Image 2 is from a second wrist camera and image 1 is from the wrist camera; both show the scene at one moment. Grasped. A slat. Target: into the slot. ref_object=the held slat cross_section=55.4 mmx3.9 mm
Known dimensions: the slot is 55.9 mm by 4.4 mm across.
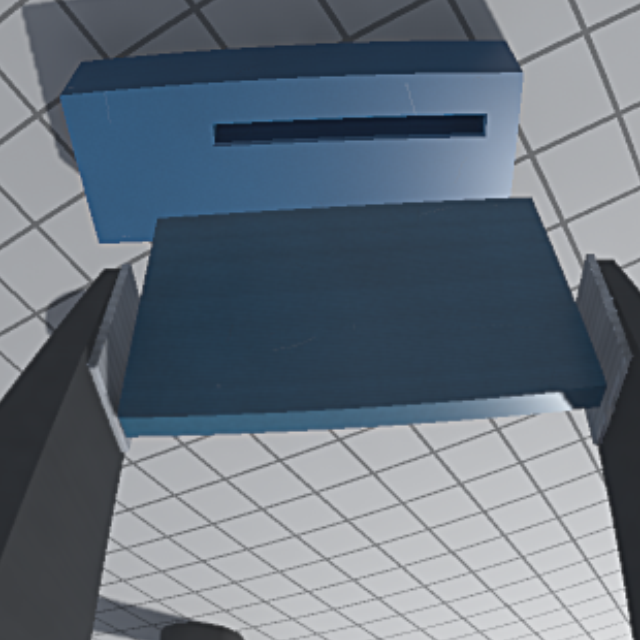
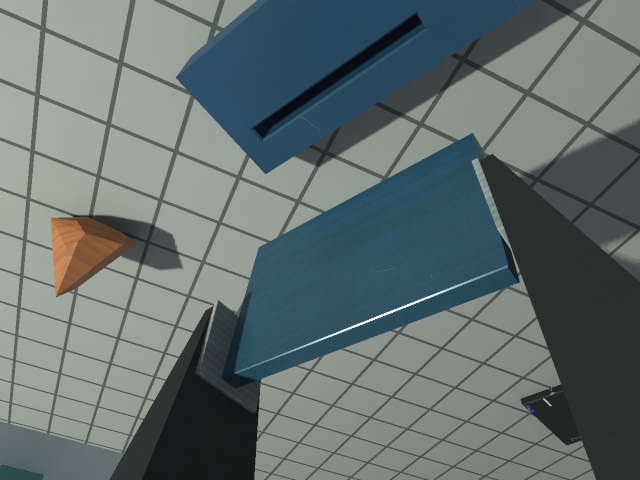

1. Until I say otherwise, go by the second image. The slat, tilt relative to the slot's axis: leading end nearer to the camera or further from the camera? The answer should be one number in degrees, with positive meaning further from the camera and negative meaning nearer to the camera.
-1

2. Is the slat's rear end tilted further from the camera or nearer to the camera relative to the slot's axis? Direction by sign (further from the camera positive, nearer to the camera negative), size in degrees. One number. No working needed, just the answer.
1
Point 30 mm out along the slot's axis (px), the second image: [327, 134]
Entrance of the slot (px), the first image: [348, 128]

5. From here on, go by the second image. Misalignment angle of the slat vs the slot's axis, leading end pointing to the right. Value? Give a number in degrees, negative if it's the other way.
2
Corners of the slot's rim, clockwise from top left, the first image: [212, 126], [484, 116], [483, 134], [214, 144]

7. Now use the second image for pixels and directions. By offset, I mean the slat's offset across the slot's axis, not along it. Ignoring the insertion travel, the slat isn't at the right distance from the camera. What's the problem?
It's too far from the camera.

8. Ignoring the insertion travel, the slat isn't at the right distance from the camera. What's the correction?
Bring it closer to the camera.
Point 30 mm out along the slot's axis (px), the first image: [354, 214]
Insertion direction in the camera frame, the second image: [0.06, -0.64, 0.76]
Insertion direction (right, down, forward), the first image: [0.01, -0.64, 0.77]
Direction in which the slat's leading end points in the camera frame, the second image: [0.10, -0.65, 0.75]
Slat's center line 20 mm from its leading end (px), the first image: [356, 310]
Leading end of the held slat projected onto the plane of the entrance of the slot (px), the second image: [359, 110]
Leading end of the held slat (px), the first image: [346, 216]
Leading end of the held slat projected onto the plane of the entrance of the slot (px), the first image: [339, 81]
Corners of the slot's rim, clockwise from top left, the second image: [253, 129], [417, 14], [425, 29], [262, 140]

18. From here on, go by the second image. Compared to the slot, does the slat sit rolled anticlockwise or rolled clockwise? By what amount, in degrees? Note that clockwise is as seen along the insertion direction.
0 degrees
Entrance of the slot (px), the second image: [332, 83]
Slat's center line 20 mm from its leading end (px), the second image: [354, 265]
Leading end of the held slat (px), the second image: [358, 202]

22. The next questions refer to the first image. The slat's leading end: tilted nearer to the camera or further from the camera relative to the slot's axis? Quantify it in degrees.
1 degree nearer

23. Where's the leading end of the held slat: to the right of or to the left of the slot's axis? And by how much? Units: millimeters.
1.3 mm left
